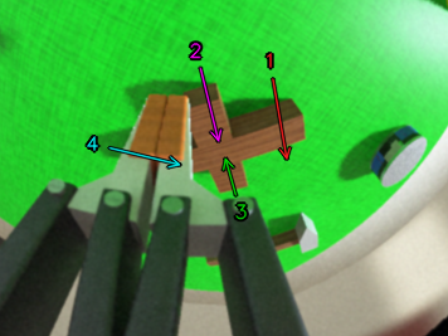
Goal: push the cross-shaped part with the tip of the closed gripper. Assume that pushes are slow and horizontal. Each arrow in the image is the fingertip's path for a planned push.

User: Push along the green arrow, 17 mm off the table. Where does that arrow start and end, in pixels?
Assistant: From (235, 195) to (225, 158)

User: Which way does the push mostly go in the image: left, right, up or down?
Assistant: up

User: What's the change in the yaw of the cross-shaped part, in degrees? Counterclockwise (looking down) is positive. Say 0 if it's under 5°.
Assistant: 0
